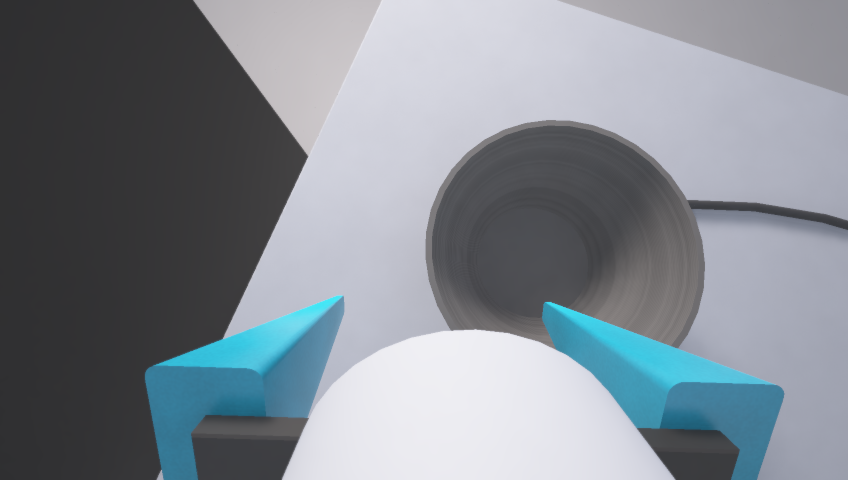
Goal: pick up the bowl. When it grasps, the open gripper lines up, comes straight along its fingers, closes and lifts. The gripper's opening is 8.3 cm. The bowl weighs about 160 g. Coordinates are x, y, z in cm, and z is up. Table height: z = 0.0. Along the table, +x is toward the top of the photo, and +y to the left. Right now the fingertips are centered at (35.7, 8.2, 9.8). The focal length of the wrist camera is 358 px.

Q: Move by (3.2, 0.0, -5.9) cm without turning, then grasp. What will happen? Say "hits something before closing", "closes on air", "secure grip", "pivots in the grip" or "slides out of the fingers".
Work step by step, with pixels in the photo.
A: Open fingertips: (367, 250) and (506, 254)
Their height above the table: 3.9 cm
Way in: clear.
The fingers overlap it by 2.3 cm from their tips.
Width at the pads: 1.6 cm
Once gripped, the pads press on it about 20° from head-on.
Weight: about 160 g
Center of mass: (544, 257)
That's more twist than the pads can resist.
Answer: pivots in the grip

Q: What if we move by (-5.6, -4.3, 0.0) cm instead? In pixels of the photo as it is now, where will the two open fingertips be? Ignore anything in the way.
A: (449, 450) and (661, 456)

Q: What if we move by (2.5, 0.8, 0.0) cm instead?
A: (327, 245) and (520, 251)

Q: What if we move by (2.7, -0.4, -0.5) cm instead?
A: (357, 242) and (543, 248)

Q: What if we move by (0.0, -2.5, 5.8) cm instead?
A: (394, 302) and (712, 312)

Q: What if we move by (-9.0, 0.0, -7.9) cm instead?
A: (365, 460) and (507, 465)

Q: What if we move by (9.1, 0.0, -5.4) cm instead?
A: (368, 153) and (504, 157)

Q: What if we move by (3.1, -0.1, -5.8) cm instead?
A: (368, 251) and (508, 255)
